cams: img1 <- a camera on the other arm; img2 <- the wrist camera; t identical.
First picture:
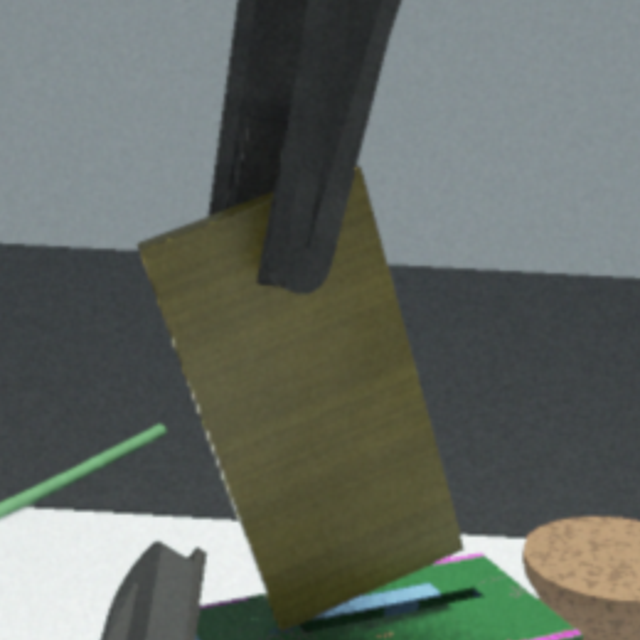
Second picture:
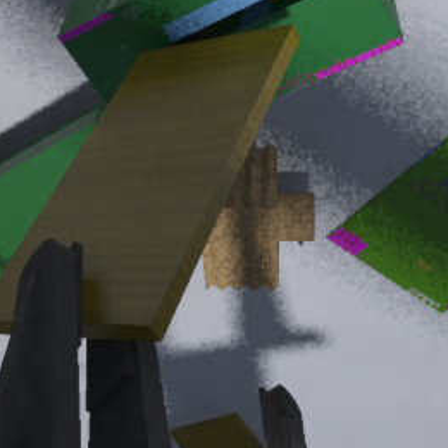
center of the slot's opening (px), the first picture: (393, 609)
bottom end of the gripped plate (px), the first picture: (371, 586)
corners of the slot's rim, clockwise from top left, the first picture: (296, 622), (474, 586), (485, 596), (305, 633)
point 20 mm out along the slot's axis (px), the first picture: (397, 526)
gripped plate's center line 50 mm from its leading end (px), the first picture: (307, 385)
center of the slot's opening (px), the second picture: (237, 20)
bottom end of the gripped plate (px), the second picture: (216, 45)
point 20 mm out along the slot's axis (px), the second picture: (235, 61)
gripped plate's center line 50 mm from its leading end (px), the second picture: (139, 186)
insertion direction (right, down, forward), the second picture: [0.14, -0.58, 0.80]
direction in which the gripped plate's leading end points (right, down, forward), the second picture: [0.40, -0.66, 0.63]
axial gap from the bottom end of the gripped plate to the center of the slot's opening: 7.0 mm
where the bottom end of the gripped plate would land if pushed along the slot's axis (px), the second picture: (218, 31)
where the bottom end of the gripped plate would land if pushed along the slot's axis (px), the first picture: (369, 614)
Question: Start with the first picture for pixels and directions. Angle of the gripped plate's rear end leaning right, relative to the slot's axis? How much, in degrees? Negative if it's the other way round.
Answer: -16
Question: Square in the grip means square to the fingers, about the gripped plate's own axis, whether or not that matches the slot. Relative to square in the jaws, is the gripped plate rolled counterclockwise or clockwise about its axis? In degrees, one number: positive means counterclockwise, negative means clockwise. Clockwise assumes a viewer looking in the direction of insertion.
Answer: -22
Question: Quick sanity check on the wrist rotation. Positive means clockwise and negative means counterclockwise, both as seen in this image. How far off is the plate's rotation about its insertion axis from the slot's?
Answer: 6°
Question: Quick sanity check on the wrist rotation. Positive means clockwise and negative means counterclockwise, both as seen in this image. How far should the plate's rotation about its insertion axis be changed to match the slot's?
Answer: -6°
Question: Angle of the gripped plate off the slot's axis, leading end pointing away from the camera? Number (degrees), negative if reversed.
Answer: 9
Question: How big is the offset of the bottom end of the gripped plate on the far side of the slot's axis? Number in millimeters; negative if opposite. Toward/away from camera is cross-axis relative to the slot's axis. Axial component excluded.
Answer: -3.0
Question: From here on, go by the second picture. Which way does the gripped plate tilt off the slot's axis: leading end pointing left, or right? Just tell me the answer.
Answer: right
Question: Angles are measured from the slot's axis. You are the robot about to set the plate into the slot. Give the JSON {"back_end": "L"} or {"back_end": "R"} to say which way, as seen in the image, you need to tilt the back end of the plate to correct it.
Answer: {"back_end": "R"}
